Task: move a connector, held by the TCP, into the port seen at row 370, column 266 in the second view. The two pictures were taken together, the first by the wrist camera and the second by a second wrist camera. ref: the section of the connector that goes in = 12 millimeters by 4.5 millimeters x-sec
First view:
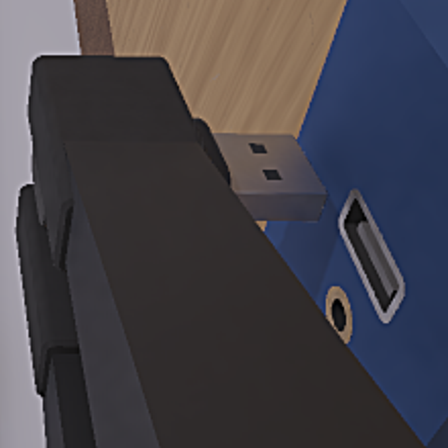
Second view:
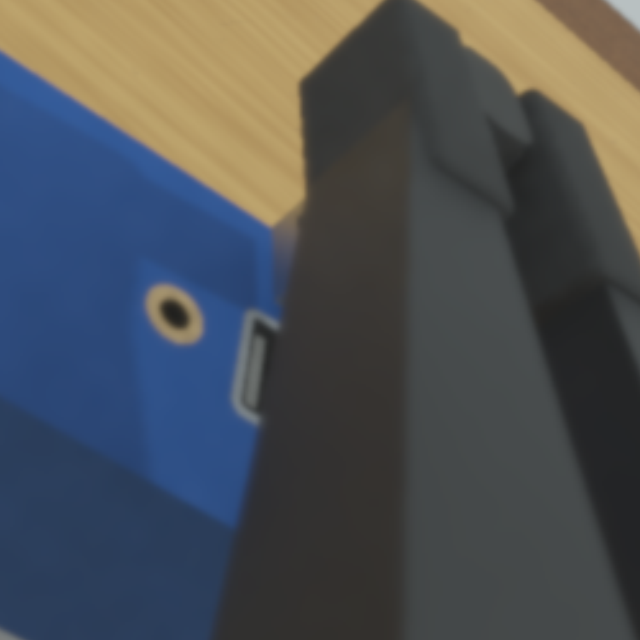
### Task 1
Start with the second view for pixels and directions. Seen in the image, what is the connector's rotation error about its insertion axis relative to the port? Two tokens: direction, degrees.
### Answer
anticlockwise 8.0
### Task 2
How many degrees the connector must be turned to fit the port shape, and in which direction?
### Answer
8.0° clockwise
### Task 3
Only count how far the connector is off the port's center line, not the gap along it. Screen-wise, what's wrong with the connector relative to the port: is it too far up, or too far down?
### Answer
It's too far up on the screen.
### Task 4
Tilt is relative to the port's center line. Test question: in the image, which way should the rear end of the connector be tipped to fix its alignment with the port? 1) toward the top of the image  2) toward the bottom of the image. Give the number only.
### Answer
1
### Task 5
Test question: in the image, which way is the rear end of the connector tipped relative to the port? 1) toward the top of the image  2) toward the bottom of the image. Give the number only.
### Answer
2
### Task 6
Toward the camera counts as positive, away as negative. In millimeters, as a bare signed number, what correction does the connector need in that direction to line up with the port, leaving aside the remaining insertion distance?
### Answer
11
